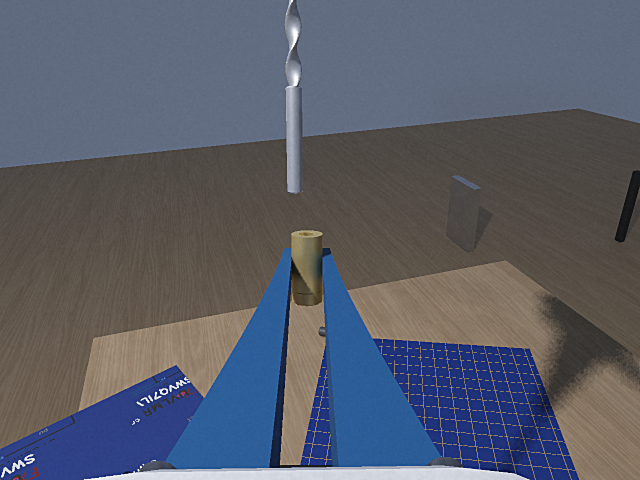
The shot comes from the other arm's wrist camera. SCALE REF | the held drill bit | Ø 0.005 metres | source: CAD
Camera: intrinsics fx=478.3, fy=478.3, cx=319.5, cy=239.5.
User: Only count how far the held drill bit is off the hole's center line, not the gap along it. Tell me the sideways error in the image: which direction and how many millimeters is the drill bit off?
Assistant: Left, 3.8 mm

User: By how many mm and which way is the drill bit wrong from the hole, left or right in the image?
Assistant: 3.8 mm left
